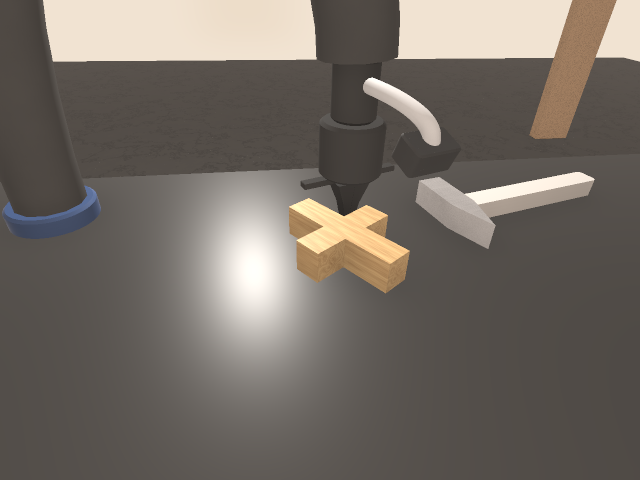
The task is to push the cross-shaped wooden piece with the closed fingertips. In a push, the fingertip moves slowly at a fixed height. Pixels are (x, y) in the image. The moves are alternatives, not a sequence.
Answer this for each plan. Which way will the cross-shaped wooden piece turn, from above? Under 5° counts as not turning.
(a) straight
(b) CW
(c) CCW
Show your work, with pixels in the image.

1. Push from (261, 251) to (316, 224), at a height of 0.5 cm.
Center of mass: (343, 241)
Looking along the push, its line passes 5.3 cm left of the center of mass.
Pushing on the left turns it clockwise.
Answer: b

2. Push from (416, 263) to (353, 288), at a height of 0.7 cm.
Center of mass: (343, 241)
Looking along the push, its line passes 5.4 cm left of the center of mass.
Pushing on the left turns it clockwise.
Answer: b

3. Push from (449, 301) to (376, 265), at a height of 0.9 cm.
Center of mass: (343, 241)
Looking along the push, its line passes 0.1 cm left of the center of mass.
That leaves almost no lever to turn it.
Answer: a
